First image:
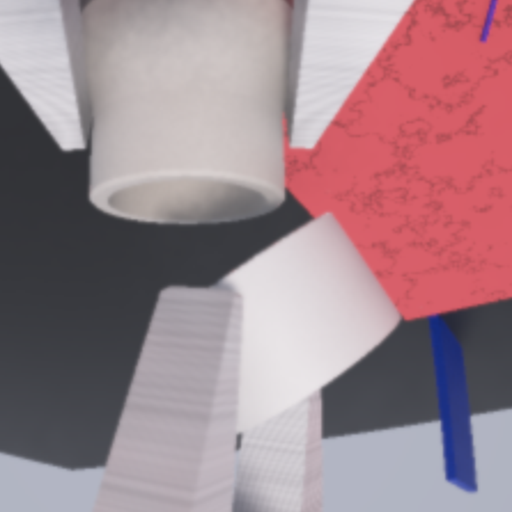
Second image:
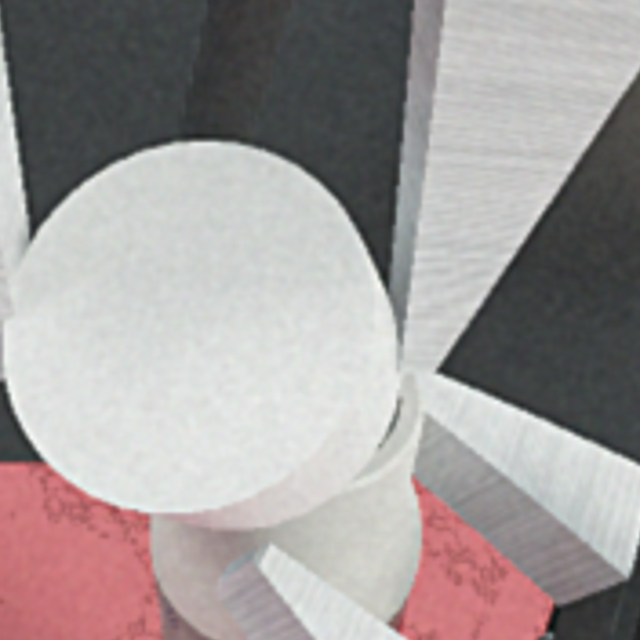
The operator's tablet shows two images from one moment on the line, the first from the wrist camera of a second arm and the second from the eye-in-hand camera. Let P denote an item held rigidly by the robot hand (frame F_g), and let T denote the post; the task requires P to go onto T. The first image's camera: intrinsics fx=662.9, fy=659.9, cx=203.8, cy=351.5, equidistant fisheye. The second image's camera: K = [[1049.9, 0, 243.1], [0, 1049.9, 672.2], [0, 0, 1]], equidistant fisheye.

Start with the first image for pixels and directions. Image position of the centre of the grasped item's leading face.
[241, 273]

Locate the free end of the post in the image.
[187, 202]

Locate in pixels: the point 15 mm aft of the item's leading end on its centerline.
[283, 334]

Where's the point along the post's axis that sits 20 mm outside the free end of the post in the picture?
[187, 302]

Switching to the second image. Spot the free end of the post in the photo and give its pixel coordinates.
[295, 392]

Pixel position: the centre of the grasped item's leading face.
[237, 367]

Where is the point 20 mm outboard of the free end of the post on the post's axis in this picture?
[301, 292]

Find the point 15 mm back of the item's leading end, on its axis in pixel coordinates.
[204, 340]

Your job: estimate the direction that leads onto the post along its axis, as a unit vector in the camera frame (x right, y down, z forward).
[0.00, 0.47, 0.88]

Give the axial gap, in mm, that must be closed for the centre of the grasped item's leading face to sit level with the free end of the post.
13.6 mm

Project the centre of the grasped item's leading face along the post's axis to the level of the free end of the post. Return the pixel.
[237, 433]

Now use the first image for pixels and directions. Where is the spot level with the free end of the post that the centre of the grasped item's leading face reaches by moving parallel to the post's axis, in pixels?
[240, 208]

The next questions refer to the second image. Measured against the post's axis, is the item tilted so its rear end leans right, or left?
Left

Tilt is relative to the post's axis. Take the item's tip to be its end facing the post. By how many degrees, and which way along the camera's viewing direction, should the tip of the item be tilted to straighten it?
32° toward the camera

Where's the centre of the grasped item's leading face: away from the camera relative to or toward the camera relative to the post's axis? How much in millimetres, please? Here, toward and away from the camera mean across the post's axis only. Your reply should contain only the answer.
Toward, 8.5 mm

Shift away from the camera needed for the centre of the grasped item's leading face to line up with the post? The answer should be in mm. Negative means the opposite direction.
+8.5
